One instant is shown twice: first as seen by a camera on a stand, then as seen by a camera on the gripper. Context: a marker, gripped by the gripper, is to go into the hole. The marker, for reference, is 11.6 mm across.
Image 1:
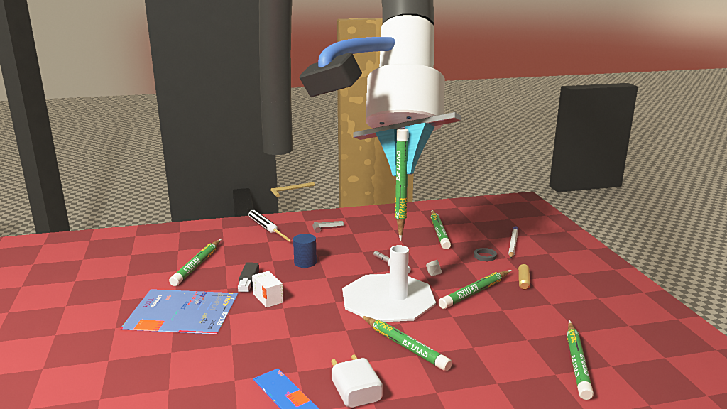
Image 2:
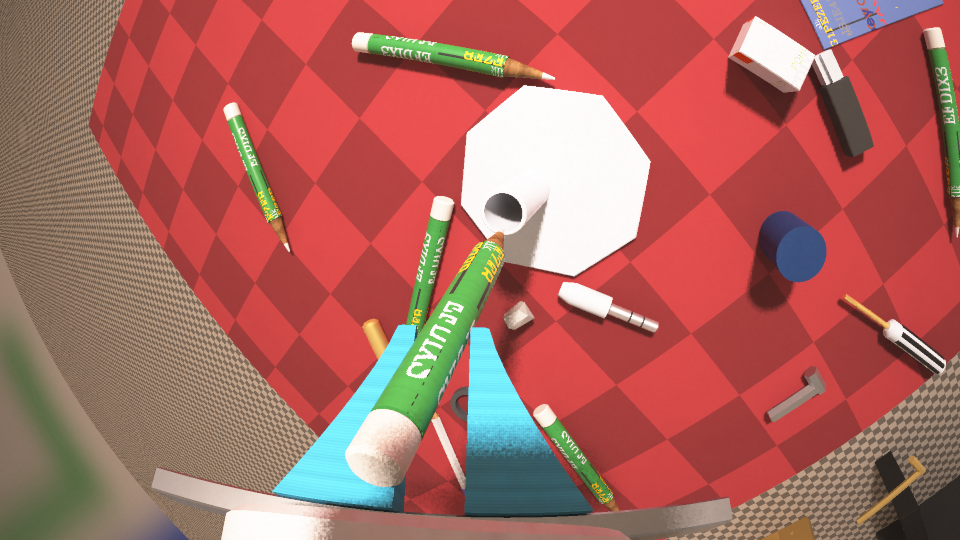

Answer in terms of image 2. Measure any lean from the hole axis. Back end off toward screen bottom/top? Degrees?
Toward screen bottom, 6°

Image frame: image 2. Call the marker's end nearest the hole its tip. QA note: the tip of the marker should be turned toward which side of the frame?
Right

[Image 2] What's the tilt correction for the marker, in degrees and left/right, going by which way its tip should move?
4° right

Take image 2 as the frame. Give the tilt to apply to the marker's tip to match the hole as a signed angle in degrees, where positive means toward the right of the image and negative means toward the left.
+4°

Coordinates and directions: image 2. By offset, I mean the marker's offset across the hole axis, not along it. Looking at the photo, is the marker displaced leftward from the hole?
No

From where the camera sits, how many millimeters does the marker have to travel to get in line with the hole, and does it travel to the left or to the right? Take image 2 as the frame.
2.0 mm, to the left

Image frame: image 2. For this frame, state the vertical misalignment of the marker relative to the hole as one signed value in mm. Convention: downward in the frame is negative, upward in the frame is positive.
-5.1 mm
